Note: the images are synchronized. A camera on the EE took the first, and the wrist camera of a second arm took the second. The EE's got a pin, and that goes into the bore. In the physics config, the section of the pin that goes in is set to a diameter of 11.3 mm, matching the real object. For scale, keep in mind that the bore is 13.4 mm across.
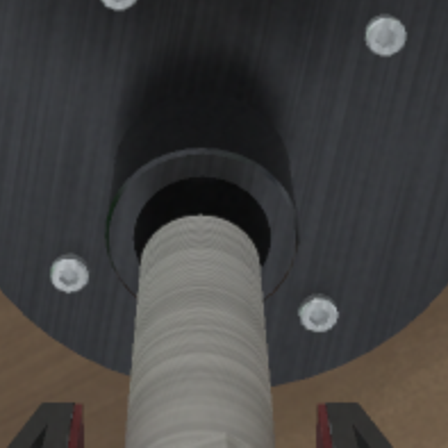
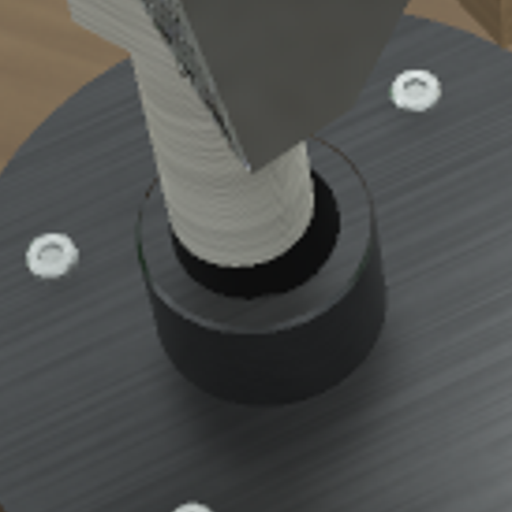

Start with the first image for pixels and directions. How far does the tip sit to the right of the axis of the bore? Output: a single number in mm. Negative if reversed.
0
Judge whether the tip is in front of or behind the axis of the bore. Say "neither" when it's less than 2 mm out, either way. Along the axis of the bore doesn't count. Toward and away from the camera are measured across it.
neither
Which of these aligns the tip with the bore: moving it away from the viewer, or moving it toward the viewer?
toward
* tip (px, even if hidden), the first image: [200, 261]
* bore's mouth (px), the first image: [202, 238]
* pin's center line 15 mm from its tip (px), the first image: [200, 363]
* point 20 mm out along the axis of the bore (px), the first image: [202, 373]
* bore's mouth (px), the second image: [255, 225]
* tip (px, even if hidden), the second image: [242, 211]
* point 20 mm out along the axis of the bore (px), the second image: [228, 90]
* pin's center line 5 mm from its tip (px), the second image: [236, 179]
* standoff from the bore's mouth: 3 mm
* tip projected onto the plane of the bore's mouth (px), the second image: [246, 228]
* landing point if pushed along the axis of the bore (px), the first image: [200, 245]
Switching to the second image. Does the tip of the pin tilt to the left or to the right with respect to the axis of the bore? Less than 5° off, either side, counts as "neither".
neither
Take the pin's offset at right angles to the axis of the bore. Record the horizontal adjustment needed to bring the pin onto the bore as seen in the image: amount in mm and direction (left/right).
1 mm right
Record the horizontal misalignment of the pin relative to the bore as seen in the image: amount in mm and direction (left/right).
1 mm left
